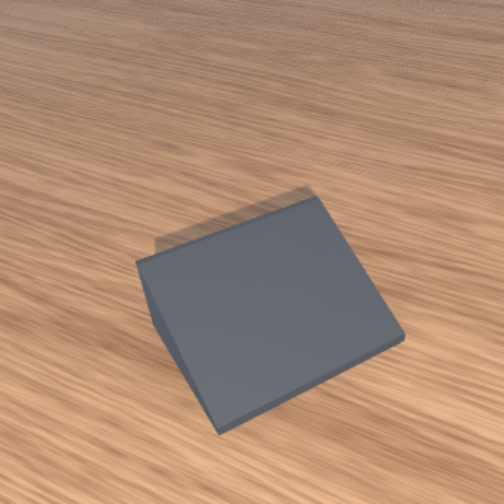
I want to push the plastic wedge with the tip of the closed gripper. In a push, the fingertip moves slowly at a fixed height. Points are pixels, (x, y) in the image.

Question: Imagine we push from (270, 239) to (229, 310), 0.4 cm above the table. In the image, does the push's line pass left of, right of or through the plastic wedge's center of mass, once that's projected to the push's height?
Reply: Left of it

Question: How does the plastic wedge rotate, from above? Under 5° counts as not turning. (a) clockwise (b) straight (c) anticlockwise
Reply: c
